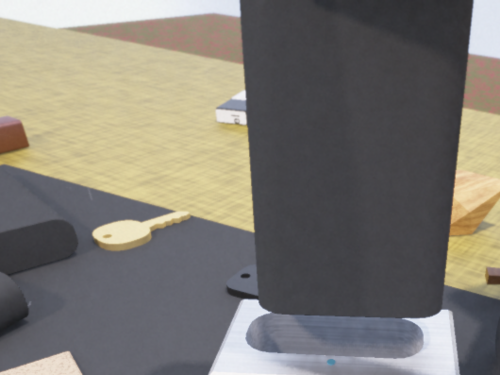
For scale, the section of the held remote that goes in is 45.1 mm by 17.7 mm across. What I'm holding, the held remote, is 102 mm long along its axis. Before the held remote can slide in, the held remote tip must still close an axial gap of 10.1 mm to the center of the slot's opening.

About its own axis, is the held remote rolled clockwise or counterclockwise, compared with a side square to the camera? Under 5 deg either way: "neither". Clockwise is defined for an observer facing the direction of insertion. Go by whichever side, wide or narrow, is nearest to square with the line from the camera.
neither
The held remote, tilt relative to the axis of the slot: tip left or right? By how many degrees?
left, 1 deg
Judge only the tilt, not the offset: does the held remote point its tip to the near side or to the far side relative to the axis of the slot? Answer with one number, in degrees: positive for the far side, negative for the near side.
-7
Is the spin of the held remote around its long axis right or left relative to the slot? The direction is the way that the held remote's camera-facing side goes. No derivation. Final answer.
right
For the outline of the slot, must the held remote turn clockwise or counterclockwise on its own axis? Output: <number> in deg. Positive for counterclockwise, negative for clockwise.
-3
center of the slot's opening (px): (336, 334)
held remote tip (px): (351, 301)
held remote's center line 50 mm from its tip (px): (356, 82)
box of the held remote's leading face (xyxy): [259, 285, 441, 319]
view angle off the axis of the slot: 54 deg
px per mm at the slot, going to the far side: 2.2
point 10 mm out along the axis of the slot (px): (335, 301)
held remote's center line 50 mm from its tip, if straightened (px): (353, 87)
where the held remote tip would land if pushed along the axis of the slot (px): (351, 334)
